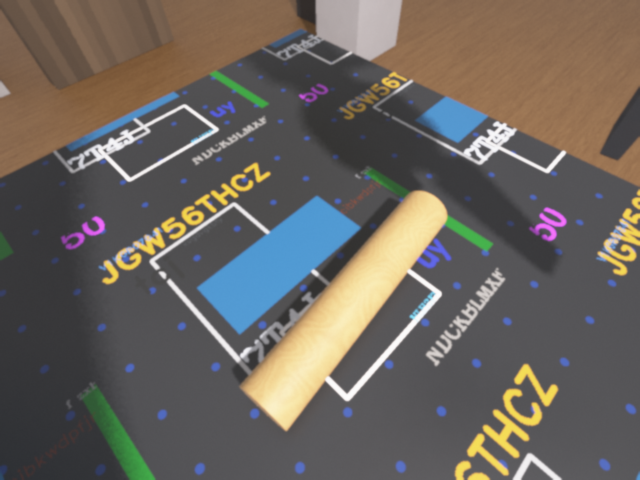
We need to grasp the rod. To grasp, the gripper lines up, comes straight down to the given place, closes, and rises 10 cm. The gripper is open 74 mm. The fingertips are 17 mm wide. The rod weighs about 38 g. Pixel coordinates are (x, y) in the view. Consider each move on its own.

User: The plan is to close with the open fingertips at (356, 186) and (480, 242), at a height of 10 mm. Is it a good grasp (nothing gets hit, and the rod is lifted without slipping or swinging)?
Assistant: Yes.

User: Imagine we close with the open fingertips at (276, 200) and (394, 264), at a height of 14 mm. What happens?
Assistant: A finger hits the rod on the way in.

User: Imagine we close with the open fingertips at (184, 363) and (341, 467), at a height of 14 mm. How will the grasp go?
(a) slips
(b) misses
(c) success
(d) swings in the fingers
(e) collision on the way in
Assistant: c
